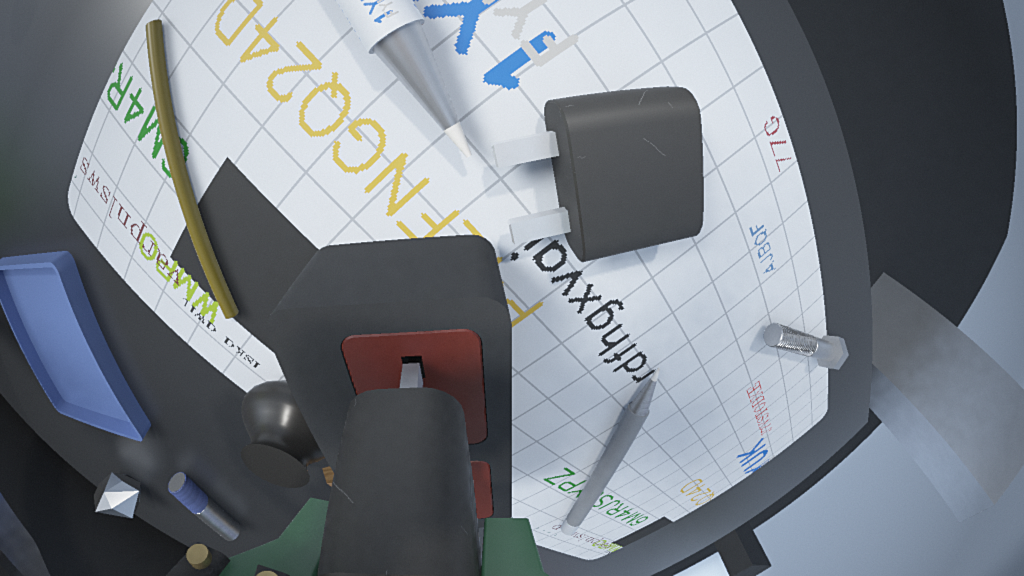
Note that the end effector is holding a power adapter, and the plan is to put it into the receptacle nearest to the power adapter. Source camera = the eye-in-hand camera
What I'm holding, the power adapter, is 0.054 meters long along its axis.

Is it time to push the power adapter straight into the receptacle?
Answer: Yes. It's lined up and straight, so slide it straight in.
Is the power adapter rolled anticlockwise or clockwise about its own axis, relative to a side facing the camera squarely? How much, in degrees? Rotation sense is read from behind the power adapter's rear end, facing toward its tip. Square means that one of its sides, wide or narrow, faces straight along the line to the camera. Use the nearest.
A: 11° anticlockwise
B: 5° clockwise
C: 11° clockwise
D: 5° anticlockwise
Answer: A
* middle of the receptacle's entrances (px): (420, 398)
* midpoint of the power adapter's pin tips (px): (419, 402)
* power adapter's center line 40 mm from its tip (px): (415, 545)
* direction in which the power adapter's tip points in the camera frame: [-0.14, -0.48, 0.86]
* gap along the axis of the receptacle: 1.7 mm
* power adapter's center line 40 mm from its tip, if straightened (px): (413, 545)
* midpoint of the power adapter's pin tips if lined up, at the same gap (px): (419, 402)
